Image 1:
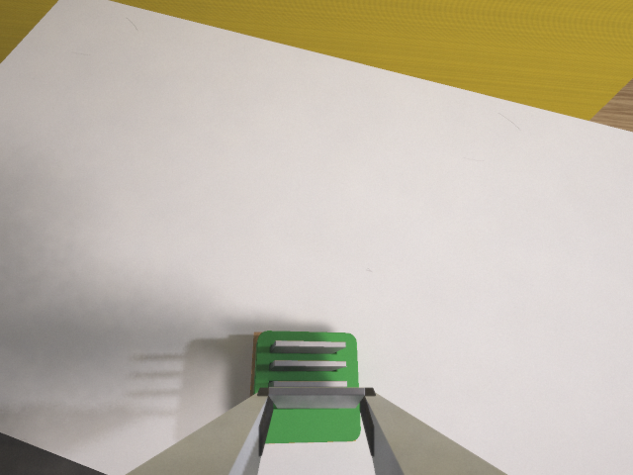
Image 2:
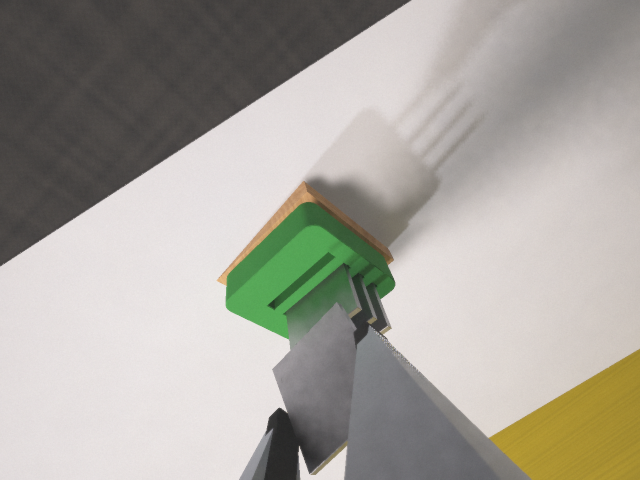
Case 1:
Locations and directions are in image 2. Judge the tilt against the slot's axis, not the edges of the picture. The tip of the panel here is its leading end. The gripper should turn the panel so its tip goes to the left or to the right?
So the tip goes to the right.
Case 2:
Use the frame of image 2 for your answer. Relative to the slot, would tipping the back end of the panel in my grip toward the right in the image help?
No
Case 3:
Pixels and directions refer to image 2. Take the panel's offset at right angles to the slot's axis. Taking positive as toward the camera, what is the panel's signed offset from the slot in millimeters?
-1.2 mm
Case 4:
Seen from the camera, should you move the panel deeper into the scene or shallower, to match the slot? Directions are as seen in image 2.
Shallower
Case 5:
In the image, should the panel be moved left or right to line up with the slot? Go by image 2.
Right
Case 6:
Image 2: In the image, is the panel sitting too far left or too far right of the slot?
Left
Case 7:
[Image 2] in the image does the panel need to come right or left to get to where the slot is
right
